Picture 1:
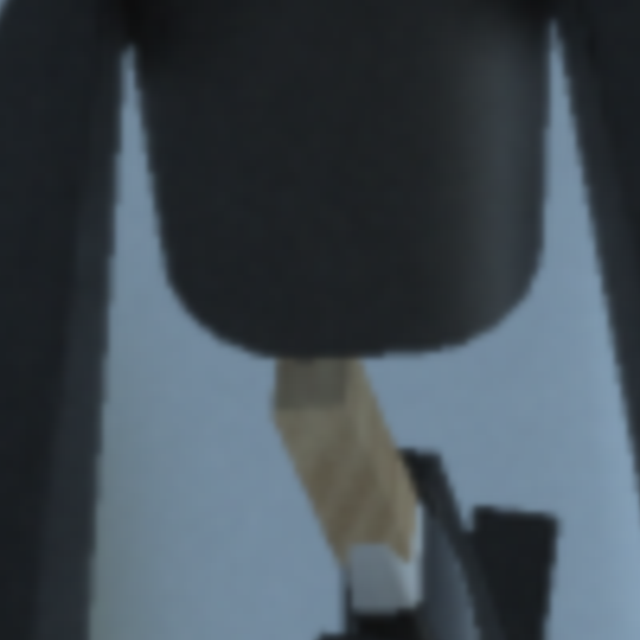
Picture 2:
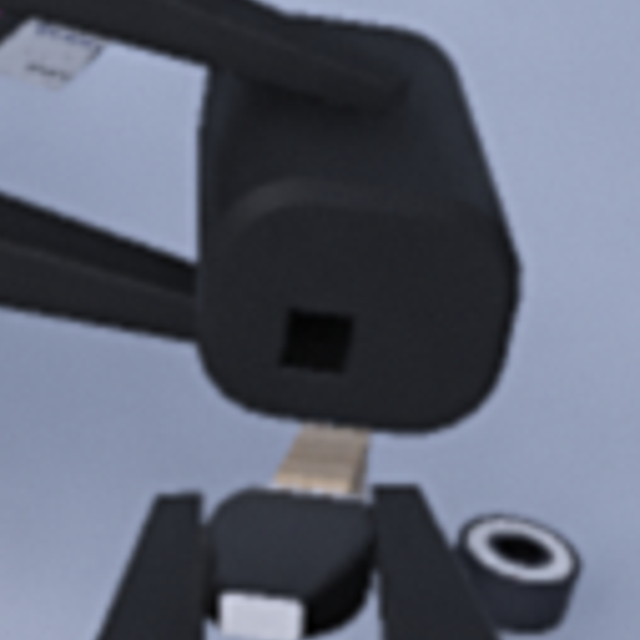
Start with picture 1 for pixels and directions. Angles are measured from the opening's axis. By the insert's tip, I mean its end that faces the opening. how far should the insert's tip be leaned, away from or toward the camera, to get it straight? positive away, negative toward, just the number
-11.9°

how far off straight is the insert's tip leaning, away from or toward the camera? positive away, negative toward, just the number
+11.9°

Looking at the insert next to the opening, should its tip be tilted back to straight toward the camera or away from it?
Its tip should be tilted back toward the camera.

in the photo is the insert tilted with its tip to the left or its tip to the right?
left

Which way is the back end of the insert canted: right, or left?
It's canted right.
